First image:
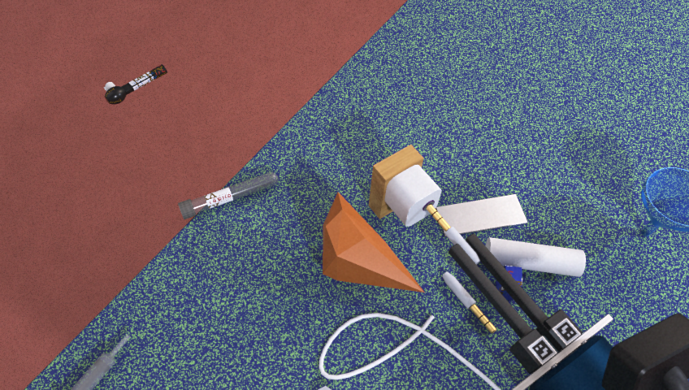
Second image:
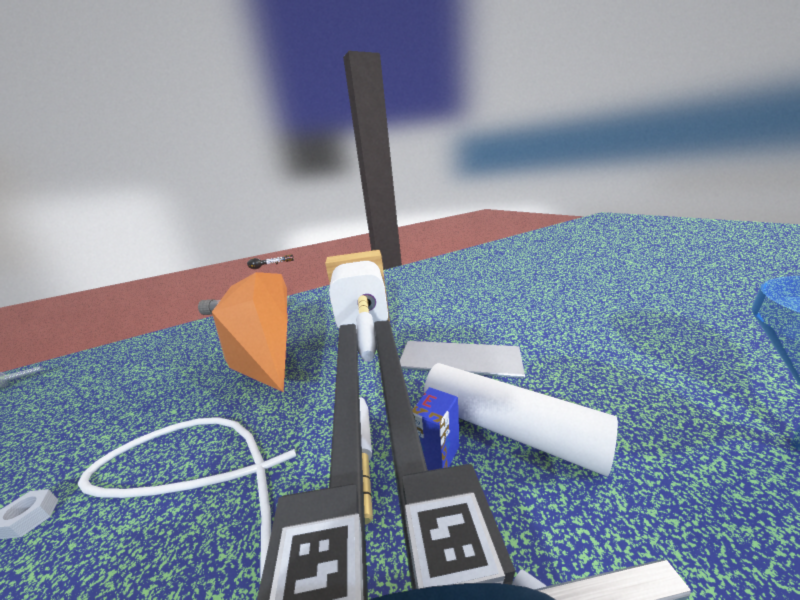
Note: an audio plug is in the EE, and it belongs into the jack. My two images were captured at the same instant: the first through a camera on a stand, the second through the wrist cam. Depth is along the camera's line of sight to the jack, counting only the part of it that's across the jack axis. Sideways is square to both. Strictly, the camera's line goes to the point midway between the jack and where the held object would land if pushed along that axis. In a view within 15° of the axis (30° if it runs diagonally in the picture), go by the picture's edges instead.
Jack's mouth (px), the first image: [428, 205]
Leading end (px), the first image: [428, 206]
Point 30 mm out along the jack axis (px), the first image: [449, 229]
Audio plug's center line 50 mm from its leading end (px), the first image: [463, 247]
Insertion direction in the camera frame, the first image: [-0.56, -0.71, 0.43]
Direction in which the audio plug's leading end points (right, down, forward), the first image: [-0.56, -0.72, 0.41]
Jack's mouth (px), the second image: [366, 302]
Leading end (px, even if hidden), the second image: [362, 299]
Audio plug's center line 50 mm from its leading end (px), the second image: [366, 336]
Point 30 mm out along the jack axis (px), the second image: [369, 321]
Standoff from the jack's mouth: 1.5 mm
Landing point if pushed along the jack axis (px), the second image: [362, 298]
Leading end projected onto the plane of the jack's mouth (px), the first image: [427, 205]
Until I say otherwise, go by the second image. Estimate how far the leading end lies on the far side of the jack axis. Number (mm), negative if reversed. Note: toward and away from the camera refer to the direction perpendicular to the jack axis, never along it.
-3.9
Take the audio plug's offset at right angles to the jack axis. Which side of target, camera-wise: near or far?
Near.
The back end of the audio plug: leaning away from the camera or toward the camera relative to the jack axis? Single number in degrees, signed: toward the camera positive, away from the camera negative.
-2
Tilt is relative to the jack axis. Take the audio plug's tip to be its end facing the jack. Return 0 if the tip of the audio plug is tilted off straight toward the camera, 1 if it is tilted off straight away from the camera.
0
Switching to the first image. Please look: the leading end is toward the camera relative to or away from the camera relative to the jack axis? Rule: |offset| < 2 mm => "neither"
Toward
